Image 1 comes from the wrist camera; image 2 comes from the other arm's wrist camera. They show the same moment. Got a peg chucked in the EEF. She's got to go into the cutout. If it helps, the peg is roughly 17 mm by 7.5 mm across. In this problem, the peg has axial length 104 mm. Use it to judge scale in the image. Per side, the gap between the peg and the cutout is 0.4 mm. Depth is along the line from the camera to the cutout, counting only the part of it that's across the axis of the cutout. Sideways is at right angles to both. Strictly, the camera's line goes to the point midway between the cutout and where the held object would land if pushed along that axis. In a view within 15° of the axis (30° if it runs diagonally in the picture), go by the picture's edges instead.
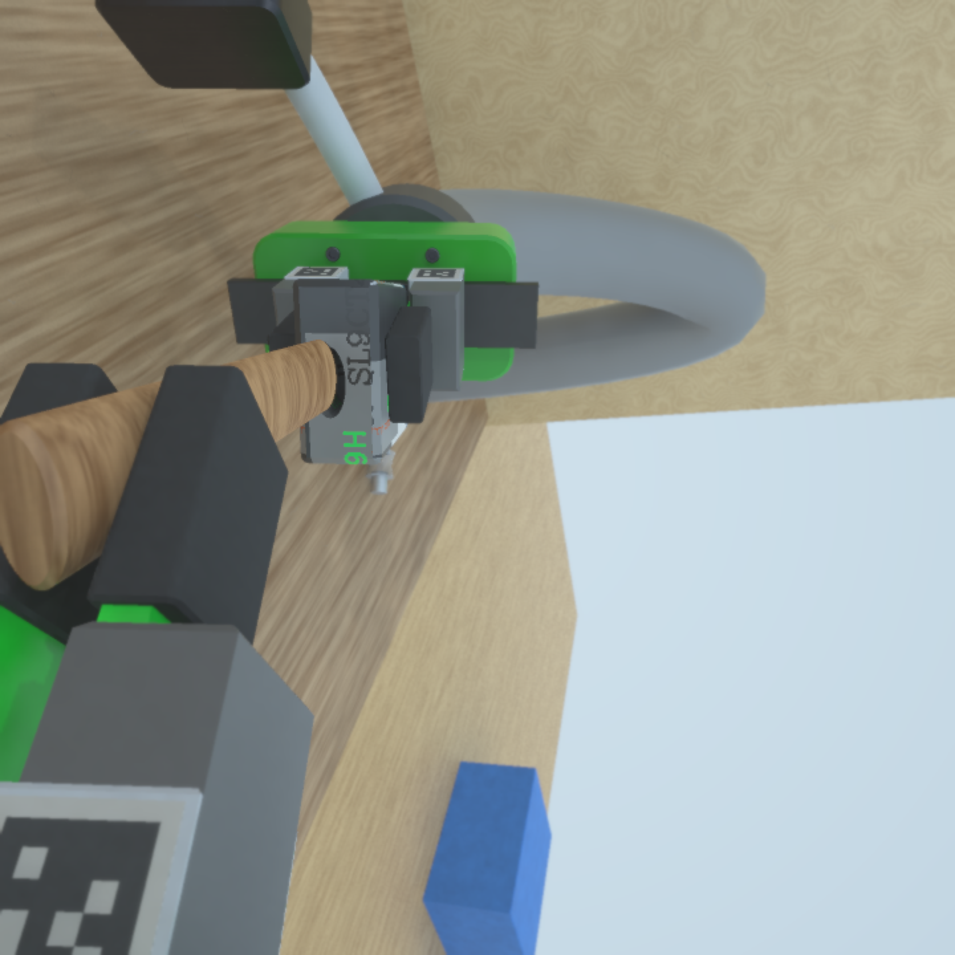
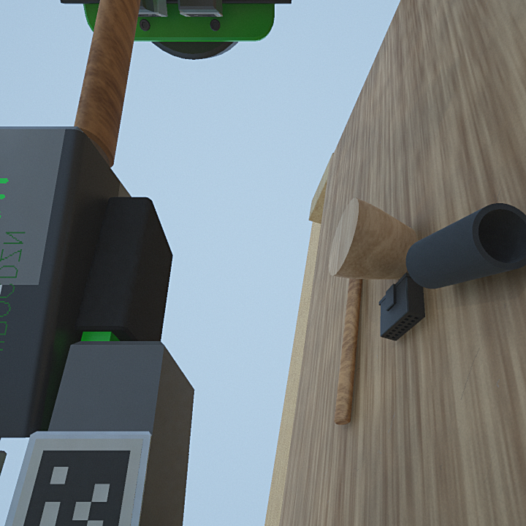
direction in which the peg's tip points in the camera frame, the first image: [0.05, -0.26, 0.96]
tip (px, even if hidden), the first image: (321, 375)
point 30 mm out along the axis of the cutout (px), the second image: (108, 84)
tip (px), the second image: (93, 152)
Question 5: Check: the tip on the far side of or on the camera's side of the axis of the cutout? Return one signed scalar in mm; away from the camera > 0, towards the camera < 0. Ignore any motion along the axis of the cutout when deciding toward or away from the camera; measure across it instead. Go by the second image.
-2.4
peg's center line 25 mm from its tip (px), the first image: (288, 390)
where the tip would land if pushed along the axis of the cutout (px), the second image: (89, 179)
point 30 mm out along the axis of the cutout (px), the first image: (294, 399)
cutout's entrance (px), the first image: (329, 382)
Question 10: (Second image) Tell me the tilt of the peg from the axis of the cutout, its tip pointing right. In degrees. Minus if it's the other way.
-2
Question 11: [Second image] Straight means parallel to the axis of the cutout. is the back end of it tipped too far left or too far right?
right
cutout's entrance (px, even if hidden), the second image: (94, 184)
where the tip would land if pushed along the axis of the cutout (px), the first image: (328, 372)
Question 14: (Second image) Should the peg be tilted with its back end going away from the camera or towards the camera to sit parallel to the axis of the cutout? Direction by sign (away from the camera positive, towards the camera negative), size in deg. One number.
-1
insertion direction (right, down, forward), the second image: [0.00, 0.96, -0.29]
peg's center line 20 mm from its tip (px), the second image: (105, 87)
